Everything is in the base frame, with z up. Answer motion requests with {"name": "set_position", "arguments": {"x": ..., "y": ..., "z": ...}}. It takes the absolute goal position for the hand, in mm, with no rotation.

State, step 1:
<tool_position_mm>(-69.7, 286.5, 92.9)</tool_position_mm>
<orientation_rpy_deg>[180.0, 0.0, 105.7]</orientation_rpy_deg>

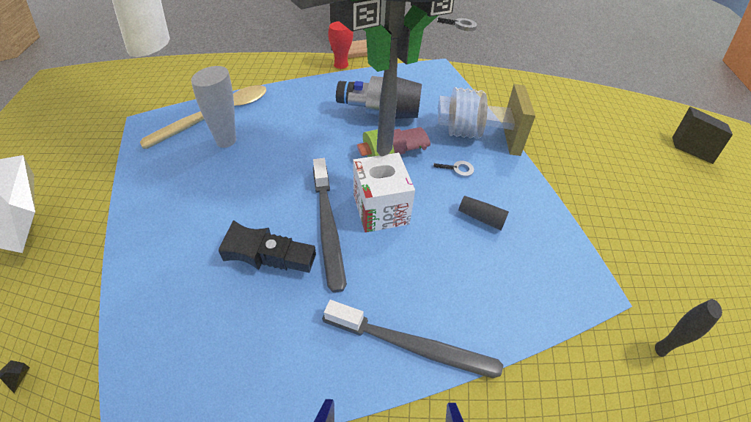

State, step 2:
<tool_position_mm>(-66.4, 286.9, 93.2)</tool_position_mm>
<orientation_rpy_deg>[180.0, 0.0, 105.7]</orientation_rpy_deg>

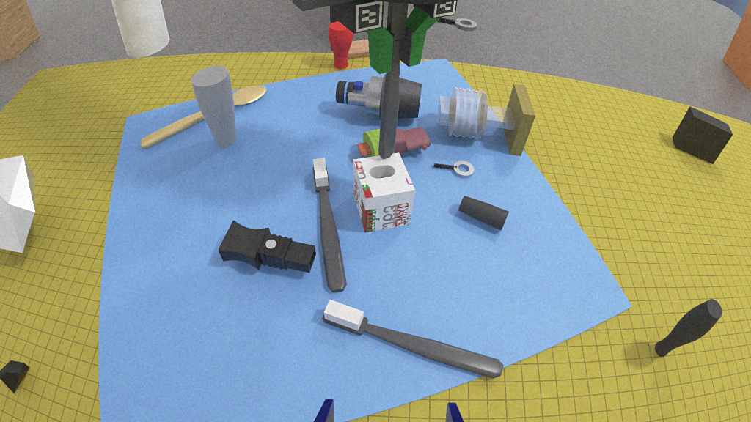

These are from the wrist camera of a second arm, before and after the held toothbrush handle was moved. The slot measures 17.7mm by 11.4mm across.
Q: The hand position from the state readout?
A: (-66.4, 286.9, 93.2)

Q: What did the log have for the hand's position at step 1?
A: (-69.7, 286.5, 92.9)

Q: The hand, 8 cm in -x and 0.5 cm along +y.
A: {"name": "set_position", "arguments": {"x": -146.4, "y": 291.9, "z": 93.2}}

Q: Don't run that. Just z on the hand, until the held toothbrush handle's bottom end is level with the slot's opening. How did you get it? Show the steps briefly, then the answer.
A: Now at (-66.4, 286.9, 93.2)
Move by (0.0, 0.0, -0.8)
x: -66.4 + 0.0 = -66.4
y: 286.9 + 0.0 = 286.9
z: 93.2 - 0.8 = 92.4
Final answer: {"name": "set_position", "arguments": {"x": -66.4, "y": 286.9, "z": 92.4}}
